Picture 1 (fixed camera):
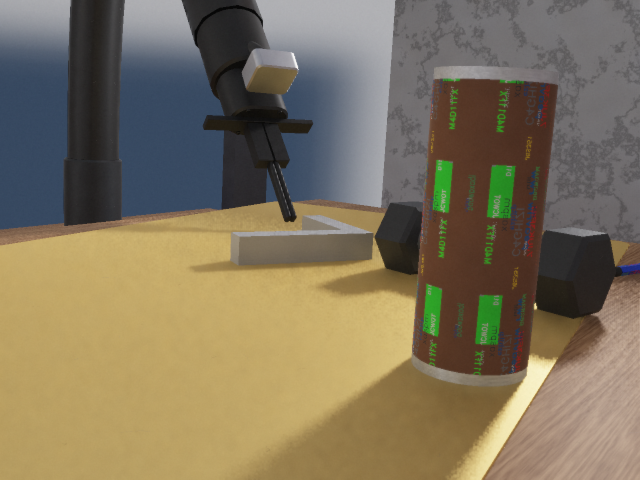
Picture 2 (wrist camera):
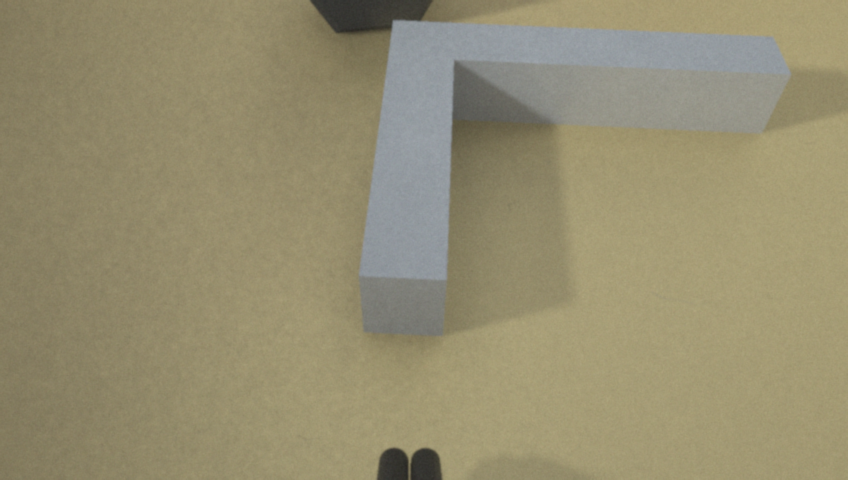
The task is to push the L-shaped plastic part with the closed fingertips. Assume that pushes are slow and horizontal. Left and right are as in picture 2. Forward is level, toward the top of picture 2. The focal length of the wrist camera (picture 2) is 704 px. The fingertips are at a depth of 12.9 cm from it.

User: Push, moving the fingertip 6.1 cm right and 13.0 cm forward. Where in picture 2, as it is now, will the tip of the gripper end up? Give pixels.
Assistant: (615, 57)

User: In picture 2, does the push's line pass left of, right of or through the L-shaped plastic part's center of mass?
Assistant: Right of it

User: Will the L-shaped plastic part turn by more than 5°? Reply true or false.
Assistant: true
